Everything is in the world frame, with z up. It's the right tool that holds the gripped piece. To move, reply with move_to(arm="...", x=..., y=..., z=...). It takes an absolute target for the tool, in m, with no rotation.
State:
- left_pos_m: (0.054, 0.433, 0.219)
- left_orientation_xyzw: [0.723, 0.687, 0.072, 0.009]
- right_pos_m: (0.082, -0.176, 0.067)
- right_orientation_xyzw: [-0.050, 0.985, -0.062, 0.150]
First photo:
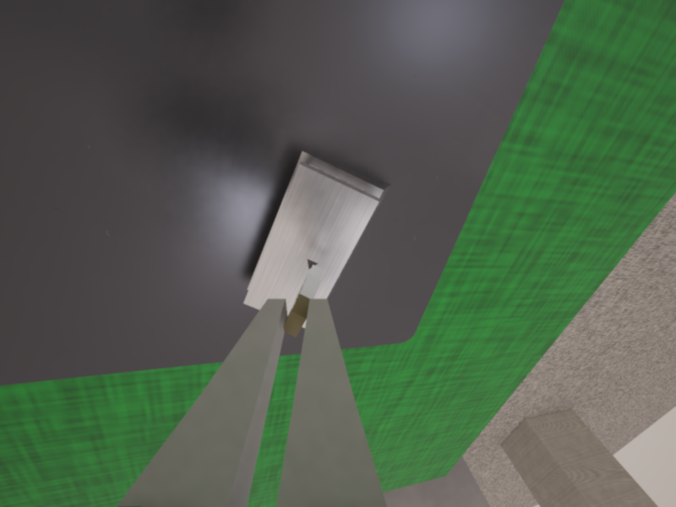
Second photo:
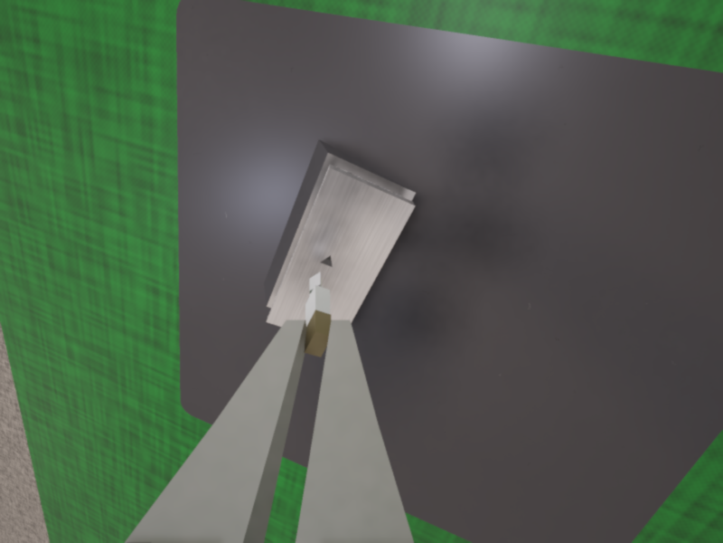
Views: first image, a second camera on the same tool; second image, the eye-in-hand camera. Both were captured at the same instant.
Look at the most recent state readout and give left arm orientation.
[0.723, 0.687, 0.072, 0.009]
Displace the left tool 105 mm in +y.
move_to(arm="left", x=0.054, y=0.538, z=0.219)
